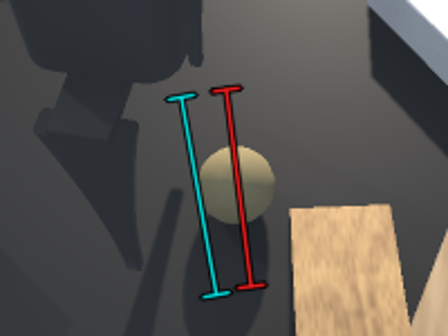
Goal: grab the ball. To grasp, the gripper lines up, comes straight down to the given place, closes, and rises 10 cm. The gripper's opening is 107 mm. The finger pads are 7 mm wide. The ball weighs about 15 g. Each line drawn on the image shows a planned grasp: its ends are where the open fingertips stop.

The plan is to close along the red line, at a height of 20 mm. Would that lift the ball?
Yes.
